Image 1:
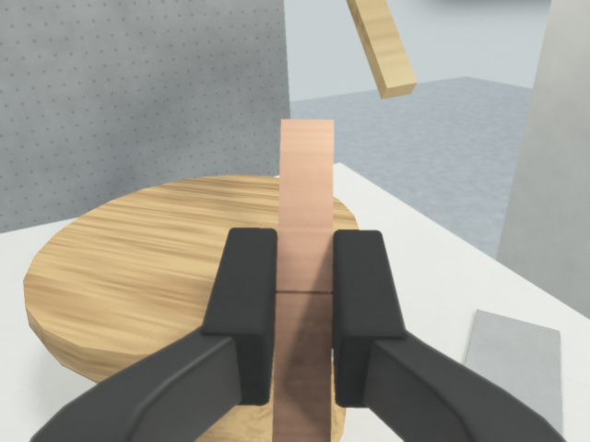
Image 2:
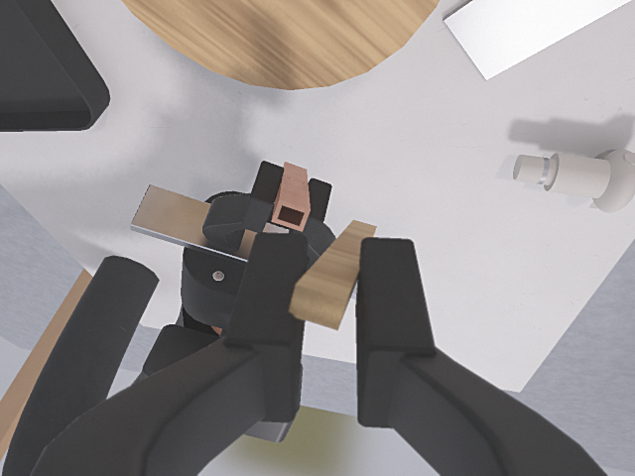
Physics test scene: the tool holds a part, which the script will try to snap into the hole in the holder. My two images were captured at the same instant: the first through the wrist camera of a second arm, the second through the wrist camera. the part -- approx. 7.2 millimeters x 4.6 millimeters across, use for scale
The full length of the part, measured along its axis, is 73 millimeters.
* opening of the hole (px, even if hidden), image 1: (307, 126)
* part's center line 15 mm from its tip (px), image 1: (378, 36)
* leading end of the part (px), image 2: (363, 230)
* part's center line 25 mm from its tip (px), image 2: (354, 245)
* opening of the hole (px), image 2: (290, 215)
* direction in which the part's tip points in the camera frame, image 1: [0.26, 0.93, -0.25]
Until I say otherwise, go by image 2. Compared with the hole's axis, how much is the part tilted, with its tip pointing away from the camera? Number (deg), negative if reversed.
14
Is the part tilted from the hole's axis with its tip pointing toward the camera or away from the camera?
away
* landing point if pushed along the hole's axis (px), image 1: (400, 139)
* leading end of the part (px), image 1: (399, 91)
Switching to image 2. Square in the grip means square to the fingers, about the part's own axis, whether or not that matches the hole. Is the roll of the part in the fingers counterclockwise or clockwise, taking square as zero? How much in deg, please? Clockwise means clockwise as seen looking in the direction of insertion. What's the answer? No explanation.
clockwise, 12°
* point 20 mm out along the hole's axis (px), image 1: (308, 37)
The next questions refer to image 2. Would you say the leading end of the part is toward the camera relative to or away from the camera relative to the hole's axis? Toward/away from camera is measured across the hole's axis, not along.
away
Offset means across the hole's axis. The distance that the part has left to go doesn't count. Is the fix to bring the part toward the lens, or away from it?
Toward the lens, 4.8 mm.
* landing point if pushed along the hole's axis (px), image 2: (358, 218)
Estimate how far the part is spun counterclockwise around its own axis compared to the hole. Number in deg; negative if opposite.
6
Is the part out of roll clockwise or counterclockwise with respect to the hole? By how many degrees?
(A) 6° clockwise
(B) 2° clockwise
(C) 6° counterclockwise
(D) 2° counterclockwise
C
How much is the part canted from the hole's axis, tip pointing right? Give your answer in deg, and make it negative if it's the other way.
11
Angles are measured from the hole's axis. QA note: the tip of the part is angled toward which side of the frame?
Right
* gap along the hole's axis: 11.2 mm
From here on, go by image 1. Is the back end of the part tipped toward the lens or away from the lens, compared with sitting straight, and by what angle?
Away from the lens, 4°
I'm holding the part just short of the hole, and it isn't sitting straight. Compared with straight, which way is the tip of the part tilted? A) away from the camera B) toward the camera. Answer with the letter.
B
